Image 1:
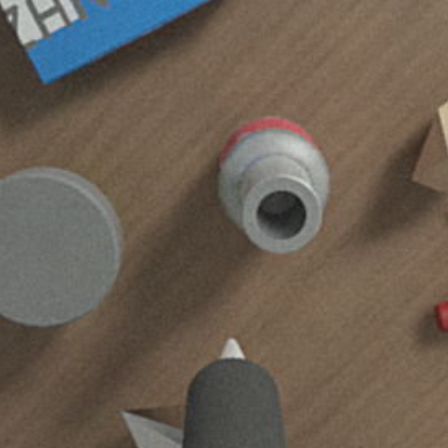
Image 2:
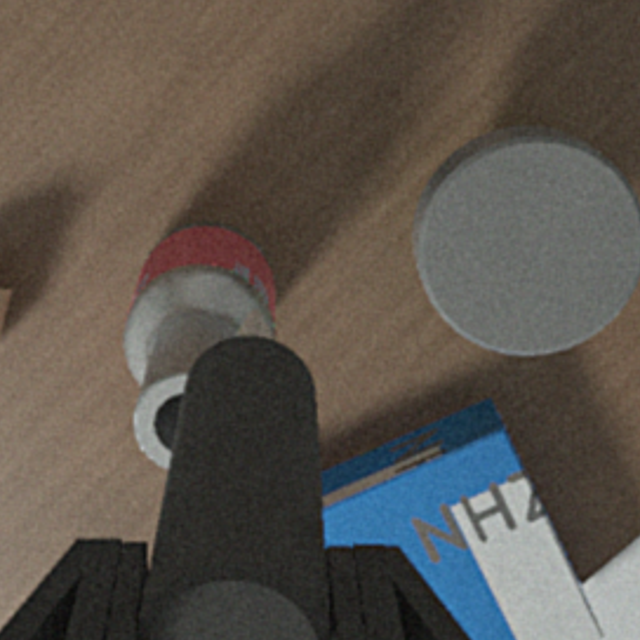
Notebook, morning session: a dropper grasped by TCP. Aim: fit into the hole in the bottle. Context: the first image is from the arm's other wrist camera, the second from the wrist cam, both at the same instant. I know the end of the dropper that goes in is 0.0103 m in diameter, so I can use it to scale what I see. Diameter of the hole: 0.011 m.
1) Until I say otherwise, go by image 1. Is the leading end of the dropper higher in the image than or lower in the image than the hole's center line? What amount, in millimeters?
lower, 23.7 mm
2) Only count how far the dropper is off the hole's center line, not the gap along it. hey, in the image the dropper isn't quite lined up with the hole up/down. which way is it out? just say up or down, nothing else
down
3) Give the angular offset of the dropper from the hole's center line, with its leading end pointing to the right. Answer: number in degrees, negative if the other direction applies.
-1
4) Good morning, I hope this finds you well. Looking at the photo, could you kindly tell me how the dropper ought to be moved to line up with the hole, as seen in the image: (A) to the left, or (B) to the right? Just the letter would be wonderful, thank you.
B
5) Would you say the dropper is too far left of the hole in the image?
Yes
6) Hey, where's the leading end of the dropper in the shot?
(231, 343)
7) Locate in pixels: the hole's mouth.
(281, 215)
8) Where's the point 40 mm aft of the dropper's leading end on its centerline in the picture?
(233, 421)
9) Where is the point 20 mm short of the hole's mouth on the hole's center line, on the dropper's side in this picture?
(286, 235)
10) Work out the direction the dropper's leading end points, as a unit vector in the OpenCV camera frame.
[-0.01, -0.26, 0.97]
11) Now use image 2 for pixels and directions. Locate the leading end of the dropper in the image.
(255, 316)
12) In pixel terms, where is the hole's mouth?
(187, 424)
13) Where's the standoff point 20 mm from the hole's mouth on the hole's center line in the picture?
(179, 479)
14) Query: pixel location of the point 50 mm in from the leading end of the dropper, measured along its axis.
(245, 464)
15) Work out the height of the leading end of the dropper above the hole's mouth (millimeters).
16.2 mm
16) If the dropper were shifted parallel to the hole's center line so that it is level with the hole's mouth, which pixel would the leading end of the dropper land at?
(256, 283)
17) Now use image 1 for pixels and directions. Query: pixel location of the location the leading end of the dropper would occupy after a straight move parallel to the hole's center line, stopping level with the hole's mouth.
(231, 319)
